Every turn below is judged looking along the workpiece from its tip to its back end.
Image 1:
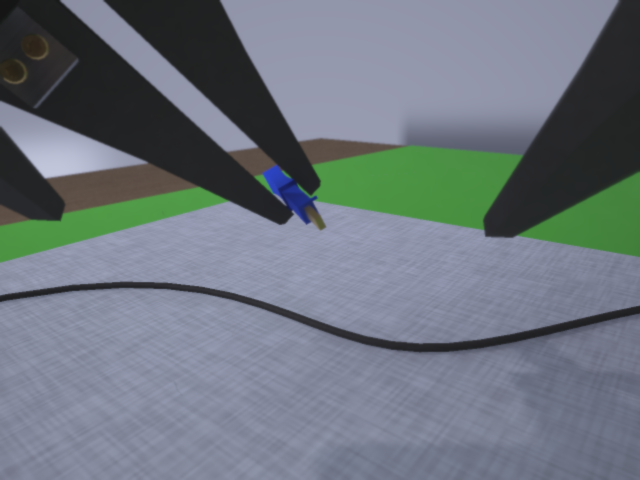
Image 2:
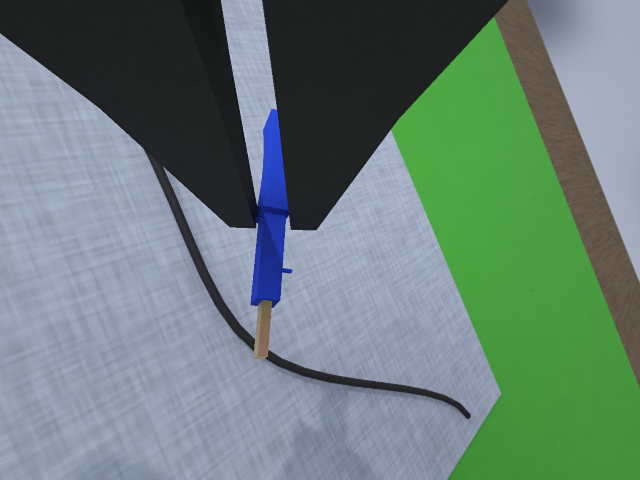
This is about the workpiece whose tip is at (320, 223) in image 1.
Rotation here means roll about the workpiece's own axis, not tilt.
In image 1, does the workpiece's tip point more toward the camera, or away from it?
toward
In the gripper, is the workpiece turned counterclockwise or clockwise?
clockwise
